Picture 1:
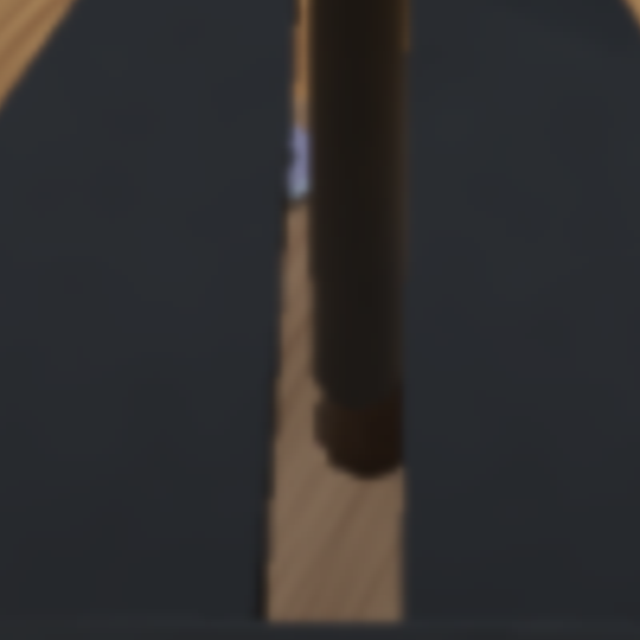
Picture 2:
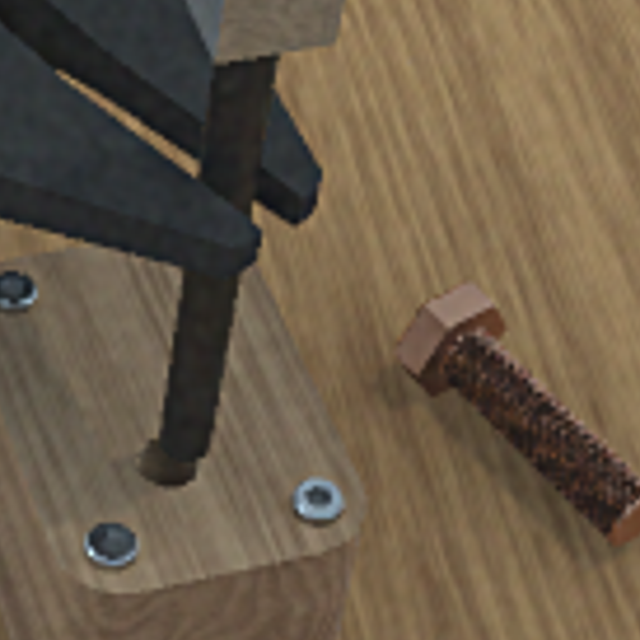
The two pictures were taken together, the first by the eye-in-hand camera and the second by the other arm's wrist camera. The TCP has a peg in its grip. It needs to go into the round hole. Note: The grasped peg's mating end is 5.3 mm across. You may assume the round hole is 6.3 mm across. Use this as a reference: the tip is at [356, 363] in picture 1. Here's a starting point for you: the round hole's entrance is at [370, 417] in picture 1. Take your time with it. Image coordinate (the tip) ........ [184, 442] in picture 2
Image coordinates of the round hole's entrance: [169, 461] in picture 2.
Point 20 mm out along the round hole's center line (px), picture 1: [356, 197]
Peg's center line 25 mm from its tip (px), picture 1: [357, 55]
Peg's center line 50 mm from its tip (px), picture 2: [241, 93]
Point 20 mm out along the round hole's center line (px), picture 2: [186, 328]
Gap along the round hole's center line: 3.3 mm
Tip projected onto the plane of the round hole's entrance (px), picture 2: [181, 463]
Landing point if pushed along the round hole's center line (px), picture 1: [359, 398]
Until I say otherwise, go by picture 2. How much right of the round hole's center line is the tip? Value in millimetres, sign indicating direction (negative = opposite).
1.3
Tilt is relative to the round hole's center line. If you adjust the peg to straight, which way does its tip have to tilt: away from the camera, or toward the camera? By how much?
Toward the camera, 4 degrees
